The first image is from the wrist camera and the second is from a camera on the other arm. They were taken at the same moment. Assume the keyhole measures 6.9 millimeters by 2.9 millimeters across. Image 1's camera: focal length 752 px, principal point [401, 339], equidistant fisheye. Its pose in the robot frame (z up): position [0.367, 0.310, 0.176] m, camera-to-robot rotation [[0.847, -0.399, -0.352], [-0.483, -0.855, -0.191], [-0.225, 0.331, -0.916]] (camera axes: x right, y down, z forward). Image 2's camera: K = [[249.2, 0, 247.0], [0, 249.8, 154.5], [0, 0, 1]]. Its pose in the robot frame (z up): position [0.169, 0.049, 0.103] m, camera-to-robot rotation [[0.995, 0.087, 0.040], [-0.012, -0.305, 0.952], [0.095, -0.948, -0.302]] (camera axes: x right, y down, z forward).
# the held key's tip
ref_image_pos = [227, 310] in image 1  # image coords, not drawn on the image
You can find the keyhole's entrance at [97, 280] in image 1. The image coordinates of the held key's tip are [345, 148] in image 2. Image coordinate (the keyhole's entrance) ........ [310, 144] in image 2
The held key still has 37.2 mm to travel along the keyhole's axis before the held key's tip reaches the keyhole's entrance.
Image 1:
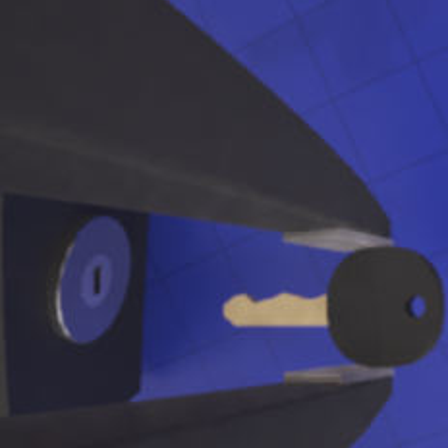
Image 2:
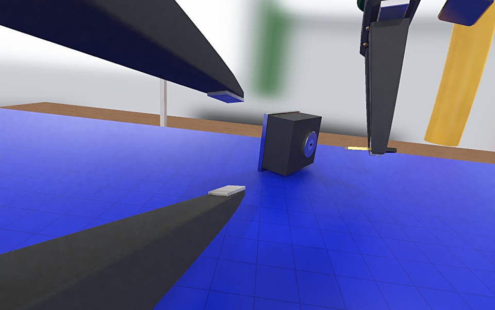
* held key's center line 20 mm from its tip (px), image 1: [309, 308]
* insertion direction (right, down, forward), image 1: [-0.96, -0.24, 0.15]
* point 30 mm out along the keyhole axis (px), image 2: [336, 151]
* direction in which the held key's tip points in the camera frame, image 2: [-0.93, -0.07, 0.36]
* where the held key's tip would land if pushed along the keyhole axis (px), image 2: [312, 140]
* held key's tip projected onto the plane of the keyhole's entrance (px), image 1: [85, 274]

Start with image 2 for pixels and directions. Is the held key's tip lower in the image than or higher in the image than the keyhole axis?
higher

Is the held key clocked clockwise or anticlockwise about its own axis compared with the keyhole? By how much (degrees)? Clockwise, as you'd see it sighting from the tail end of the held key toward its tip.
Can't tell exactly from this view: probably between 43° clockwise and 12° clockwise. I'd look again from closer, or from another side.

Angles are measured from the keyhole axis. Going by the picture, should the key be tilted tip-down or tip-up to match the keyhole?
tip-up

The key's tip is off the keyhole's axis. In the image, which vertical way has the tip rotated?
Down

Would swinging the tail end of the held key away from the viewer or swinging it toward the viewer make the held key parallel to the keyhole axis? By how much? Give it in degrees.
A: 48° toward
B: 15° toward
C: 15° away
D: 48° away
B

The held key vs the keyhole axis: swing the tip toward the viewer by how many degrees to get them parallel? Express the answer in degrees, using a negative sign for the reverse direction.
-15

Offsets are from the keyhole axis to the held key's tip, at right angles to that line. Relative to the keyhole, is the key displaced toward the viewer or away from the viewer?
Away from the viewer

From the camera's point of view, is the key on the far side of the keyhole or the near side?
The far side
